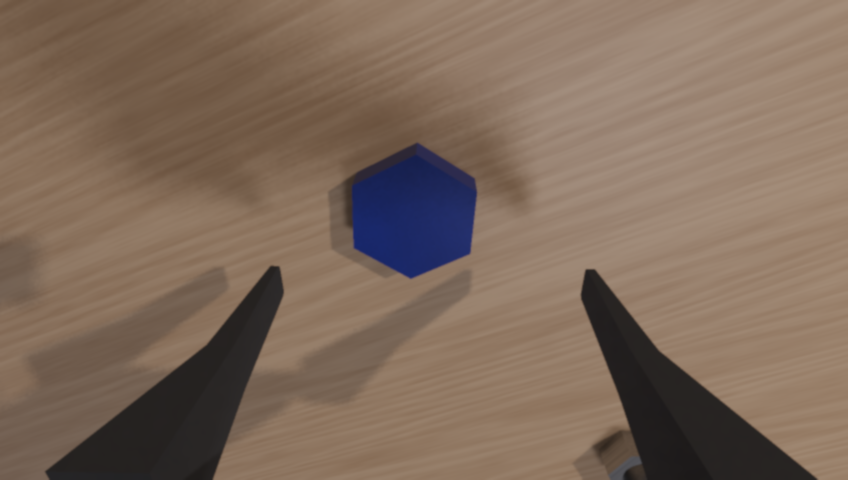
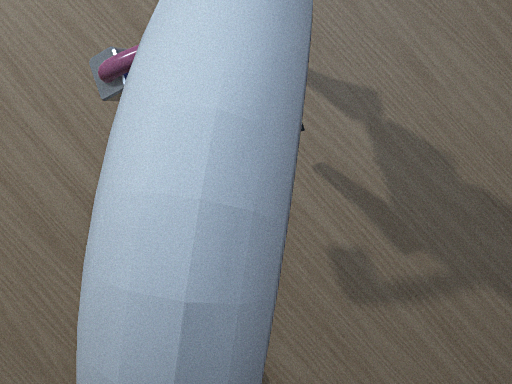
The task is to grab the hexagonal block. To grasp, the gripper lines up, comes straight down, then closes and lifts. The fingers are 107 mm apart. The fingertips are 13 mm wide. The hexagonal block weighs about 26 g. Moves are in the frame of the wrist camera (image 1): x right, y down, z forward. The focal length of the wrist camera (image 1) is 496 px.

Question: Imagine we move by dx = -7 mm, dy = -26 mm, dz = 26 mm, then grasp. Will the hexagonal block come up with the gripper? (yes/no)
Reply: yes

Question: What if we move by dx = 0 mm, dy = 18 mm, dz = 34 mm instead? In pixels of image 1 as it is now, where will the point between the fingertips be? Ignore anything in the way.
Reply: [430, 315]

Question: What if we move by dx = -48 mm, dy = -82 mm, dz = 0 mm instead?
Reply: [297, 48]

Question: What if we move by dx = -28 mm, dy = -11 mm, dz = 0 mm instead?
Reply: [351, 249]

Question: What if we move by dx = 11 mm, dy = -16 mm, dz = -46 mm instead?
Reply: [475, 235]

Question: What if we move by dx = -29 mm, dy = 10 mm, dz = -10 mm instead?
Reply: [345, 311]
